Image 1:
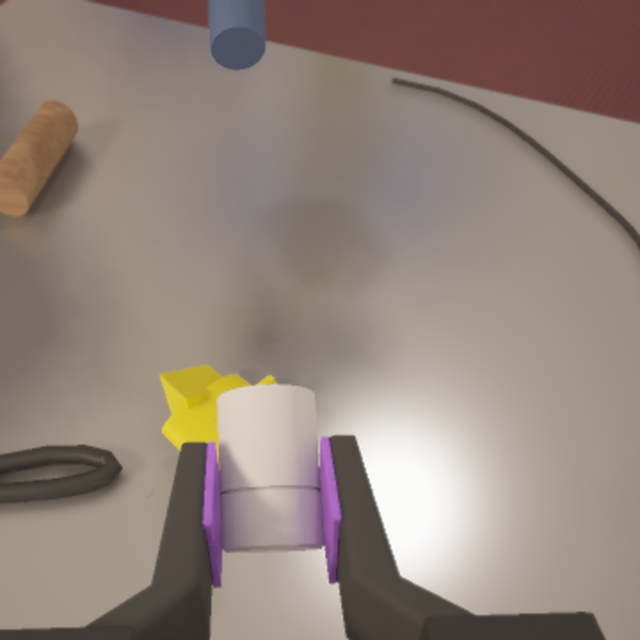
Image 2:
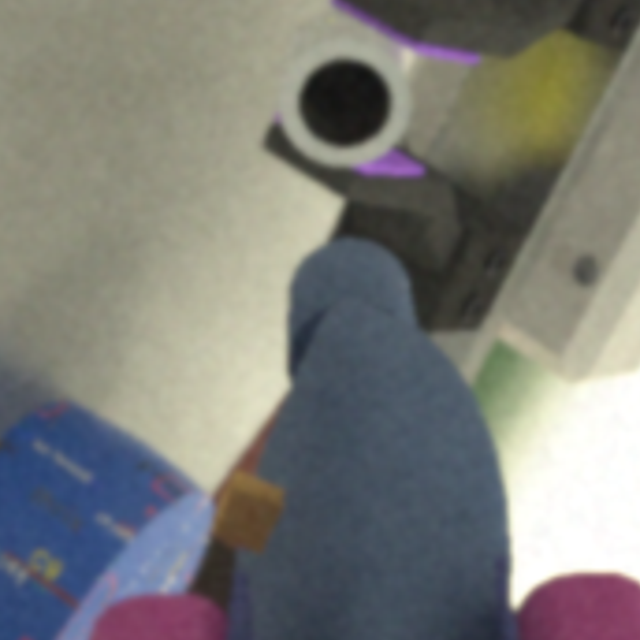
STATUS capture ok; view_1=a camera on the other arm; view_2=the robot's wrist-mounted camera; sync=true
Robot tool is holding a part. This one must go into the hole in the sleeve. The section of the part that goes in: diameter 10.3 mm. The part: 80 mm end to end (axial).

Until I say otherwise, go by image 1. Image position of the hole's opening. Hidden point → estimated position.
x=265, y=398
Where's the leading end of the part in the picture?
x=238, y=49
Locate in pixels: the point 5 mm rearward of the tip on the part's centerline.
x=237, y=26
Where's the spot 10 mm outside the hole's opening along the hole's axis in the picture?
x=262, y=339
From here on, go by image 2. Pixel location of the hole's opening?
x=345, y=103
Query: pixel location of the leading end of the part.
x=348, y=294
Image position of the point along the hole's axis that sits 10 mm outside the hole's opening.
x=345, y=121
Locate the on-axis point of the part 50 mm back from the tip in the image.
x=368, y=558
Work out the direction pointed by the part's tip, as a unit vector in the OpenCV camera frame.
[-0.05, -0.55, 0.84]
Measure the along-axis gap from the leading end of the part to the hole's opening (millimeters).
66 mm
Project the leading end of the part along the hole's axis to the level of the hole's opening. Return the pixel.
x=346, y=121
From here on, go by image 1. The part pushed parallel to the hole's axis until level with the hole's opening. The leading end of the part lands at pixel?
x=253, y=397
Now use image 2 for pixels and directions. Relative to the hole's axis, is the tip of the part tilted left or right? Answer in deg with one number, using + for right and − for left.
-1.1
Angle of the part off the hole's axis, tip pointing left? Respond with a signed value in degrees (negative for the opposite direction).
1.1
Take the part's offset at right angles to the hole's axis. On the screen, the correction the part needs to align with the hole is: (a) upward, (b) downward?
(a) upward
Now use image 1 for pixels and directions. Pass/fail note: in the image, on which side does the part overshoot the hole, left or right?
Left
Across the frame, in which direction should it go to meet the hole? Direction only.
right
